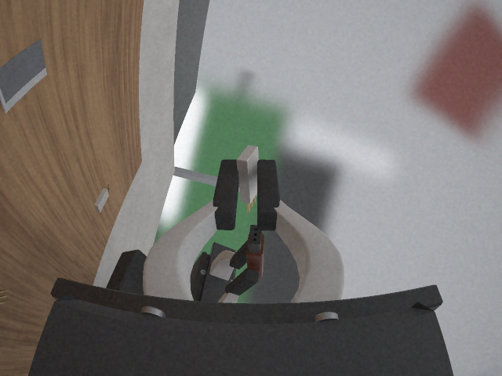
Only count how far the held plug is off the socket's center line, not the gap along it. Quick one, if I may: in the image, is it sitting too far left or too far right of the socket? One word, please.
left
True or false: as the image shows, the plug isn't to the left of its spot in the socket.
False
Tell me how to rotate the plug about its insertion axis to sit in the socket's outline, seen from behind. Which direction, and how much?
Counterclockwise, 17 degrees
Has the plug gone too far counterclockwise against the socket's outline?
No
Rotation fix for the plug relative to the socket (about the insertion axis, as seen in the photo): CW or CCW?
CCW
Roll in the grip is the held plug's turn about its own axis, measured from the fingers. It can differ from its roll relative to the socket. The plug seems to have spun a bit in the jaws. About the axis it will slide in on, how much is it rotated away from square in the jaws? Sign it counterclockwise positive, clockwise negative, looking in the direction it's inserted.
-21°
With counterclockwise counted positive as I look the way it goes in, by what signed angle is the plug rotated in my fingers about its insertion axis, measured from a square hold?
-21°
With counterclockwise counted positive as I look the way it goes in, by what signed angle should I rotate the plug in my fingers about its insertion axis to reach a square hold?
21°
